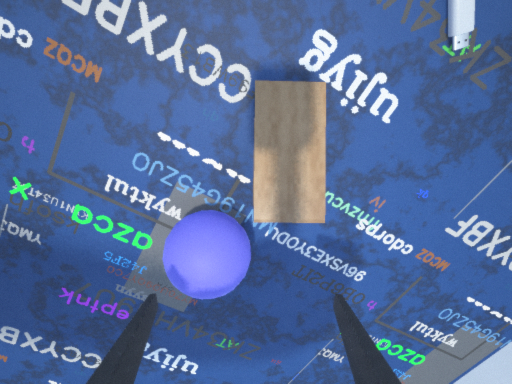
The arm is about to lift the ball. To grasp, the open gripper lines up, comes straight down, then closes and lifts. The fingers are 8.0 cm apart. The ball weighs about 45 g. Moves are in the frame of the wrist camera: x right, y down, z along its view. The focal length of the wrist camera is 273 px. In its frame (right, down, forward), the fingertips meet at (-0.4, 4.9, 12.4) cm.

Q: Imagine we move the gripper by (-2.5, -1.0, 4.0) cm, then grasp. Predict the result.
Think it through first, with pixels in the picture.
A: Open fingertips: (139, 256) and (273, 257)
Their height above the table: 3.0 cm
Way in: clear.
The fingers overlap it by 2.2 cm from their tips.
Width at the pads: 5.0 cm
Once gripped, the pads press on it about 10° from head-on.
Weight: about 45 g
Center of mass: (208, 253), 0.0 cm horizontally from the middle of where it's gripped
The pads can hold that.
Answer: It's held firmly, and lifts cleanly.

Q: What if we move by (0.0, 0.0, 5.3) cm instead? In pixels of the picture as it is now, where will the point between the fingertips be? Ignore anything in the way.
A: (249, 267)

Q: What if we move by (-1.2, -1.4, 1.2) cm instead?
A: (222, 262)

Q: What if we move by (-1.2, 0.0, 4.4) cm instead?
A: (229, 271)

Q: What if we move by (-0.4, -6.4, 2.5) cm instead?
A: (240, 163)
